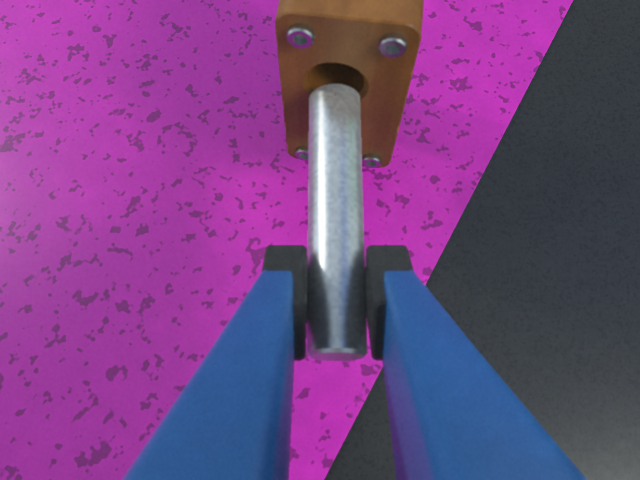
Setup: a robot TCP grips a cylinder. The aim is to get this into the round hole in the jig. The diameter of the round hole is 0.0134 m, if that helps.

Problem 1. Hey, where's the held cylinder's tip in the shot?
(334, 97)
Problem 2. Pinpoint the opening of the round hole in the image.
(335, 84)
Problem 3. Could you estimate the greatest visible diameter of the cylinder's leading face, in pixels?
45 px
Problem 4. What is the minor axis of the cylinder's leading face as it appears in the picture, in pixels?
27 px
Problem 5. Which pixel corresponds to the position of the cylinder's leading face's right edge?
(356, 98)
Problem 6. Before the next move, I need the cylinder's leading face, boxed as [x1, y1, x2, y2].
[312, 83, 357, 110]
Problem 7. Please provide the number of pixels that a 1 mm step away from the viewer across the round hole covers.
2.7
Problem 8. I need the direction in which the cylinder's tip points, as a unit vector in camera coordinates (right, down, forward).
[0.00, -0.93, 0.36]
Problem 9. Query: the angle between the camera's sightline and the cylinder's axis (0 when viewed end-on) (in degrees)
55 deg
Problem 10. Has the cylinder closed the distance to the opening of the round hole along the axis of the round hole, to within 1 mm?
yes
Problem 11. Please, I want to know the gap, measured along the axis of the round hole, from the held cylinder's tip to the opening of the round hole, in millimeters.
0.8 mm
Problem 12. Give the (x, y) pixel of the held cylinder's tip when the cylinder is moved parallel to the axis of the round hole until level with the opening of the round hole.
(334, 94)
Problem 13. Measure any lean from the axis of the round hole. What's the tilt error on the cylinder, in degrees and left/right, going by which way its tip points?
7° left
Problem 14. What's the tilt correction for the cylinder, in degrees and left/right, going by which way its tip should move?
7° right
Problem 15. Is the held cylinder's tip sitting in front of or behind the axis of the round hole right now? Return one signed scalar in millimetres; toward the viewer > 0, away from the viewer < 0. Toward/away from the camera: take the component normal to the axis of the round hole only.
-3.7
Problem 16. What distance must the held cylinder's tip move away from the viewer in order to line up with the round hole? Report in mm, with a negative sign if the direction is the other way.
-3.7
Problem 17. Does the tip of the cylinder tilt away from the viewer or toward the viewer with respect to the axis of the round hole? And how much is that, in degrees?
0 deg
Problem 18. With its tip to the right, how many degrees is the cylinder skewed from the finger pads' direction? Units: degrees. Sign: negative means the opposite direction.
0
